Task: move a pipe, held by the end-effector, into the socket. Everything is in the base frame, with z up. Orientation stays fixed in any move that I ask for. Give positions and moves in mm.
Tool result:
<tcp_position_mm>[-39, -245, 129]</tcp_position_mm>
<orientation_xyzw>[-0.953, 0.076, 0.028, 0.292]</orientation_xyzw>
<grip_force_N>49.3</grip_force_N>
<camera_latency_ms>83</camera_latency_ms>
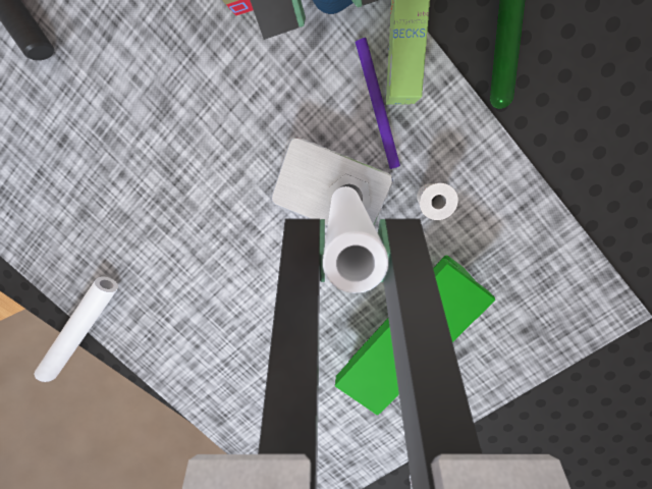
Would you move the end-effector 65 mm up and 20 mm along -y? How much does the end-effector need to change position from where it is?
[0, -20, 65]
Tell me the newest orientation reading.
[-0.953, 0.076, 0.028, 0.292]
